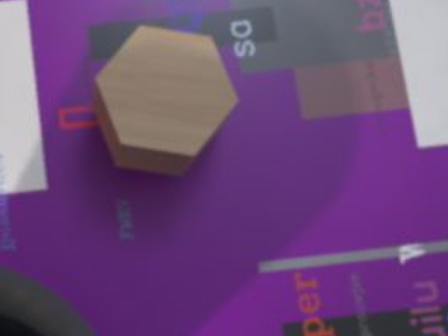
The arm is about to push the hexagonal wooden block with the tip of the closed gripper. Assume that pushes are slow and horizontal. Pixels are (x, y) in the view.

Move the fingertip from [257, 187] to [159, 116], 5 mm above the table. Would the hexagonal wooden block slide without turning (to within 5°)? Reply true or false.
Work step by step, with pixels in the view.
In the view, it goes mostly left.
The center of mass is at [161, 104]. Projected to the push's height, it's at [157, 113].
The push's line passes through the center of mass.
Pushing left, through the center of mass, slides it with almost no turn.
Answer: true
